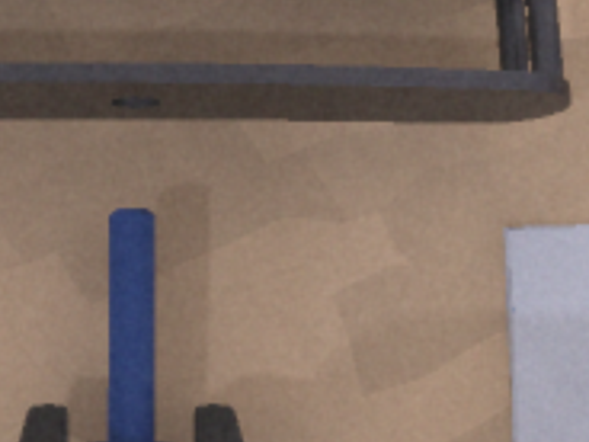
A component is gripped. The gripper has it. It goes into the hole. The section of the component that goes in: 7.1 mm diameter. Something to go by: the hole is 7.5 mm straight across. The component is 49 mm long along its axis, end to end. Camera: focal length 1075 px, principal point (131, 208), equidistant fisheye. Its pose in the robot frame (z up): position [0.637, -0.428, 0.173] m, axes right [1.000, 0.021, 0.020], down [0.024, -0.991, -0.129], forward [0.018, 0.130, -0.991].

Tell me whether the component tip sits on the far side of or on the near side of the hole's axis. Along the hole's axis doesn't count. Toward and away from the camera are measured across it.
far side
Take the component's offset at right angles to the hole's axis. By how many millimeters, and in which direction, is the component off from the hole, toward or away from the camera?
7.1 mm away from the camera
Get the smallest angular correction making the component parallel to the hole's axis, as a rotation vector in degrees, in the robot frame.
[-1, 0, 0]
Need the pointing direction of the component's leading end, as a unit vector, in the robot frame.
[-0.02, 1.00, 0.02]
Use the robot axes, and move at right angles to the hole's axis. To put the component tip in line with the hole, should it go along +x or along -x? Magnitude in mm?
+x, 0.3 mm
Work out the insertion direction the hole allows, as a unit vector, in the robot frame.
[-0.02, 1.00, 0.00]
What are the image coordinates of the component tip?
(132, 209)
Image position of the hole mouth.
(135, 102)
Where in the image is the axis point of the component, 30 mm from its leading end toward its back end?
(131, 408)
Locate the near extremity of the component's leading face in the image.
(132, 207)
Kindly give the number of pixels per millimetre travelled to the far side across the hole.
1.5
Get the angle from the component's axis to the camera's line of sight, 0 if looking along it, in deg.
84°
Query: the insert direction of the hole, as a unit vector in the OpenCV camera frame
[0.00, -0.99, 0.13]
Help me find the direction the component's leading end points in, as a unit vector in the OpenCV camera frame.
[0.01, -0.99, 0.11]
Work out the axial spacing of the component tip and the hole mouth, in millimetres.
15.0 mm
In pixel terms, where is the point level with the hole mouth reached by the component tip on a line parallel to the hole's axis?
(132, 113)
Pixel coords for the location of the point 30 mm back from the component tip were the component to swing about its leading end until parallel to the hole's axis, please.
(132, 408)
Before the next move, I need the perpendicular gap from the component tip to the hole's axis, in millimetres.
7.1 mm
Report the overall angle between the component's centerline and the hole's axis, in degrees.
1°
